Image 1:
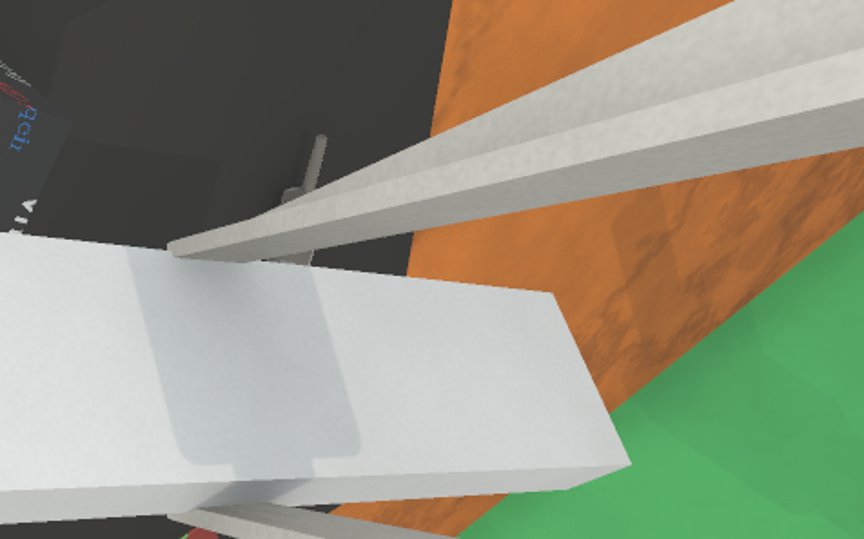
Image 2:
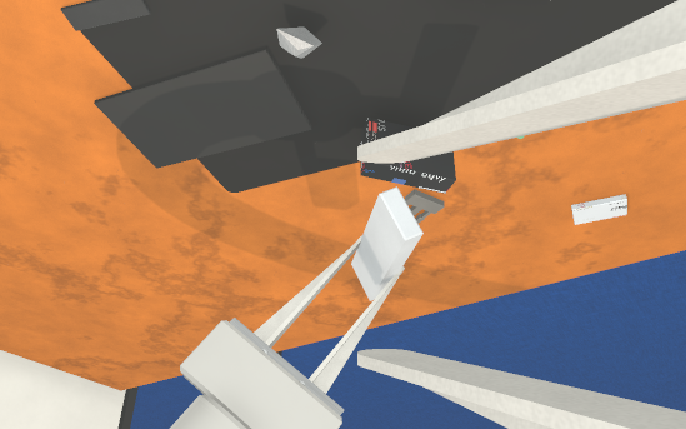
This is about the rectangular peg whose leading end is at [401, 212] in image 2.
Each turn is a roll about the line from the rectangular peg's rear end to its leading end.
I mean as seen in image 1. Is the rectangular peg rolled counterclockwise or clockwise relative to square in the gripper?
Counterclockwise

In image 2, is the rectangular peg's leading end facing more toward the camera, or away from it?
Toward

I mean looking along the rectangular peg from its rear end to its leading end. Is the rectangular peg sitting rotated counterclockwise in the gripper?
Yes
